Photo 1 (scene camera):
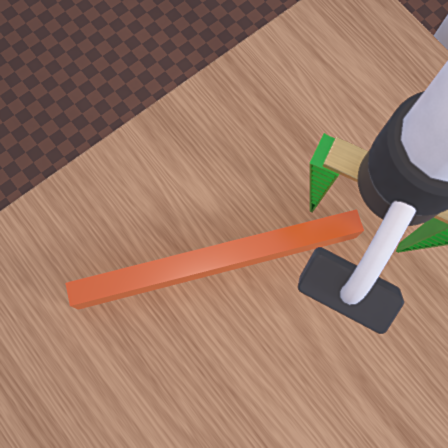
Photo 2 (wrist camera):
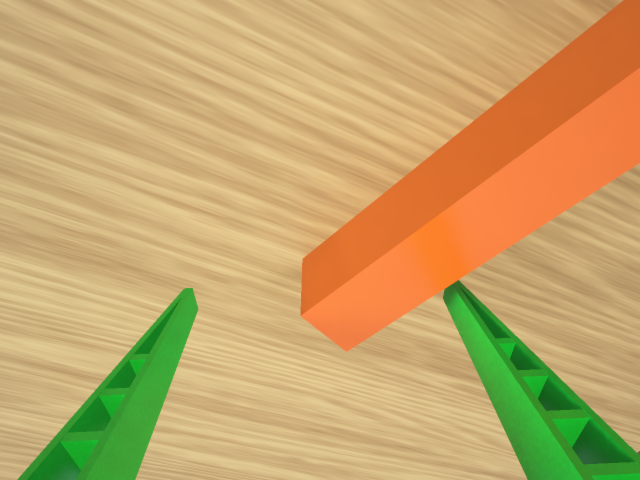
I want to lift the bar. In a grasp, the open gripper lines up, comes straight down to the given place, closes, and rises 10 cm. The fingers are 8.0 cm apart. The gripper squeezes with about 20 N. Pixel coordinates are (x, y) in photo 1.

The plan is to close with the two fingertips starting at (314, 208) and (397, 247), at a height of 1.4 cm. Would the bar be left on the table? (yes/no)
yes
